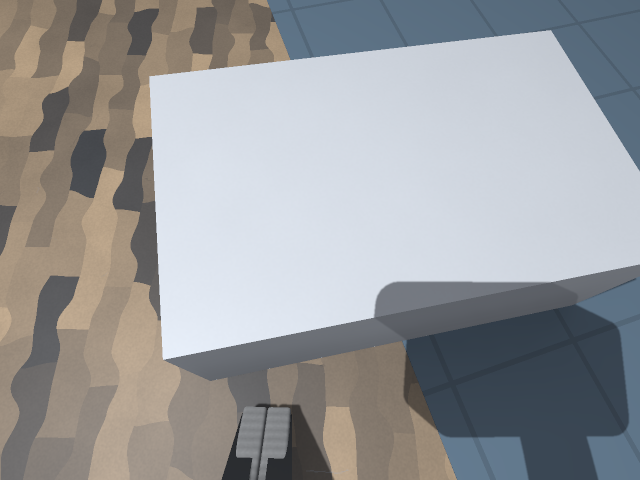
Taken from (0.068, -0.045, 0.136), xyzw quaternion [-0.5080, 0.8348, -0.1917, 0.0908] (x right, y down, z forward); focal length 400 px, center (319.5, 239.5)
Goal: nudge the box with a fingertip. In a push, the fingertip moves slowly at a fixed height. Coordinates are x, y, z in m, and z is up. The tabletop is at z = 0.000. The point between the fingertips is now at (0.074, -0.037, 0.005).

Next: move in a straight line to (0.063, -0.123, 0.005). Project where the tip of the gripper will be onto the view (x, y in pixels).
(514, 318)

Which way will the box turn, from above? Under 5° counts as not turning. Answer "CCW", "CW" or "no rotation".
no rotation
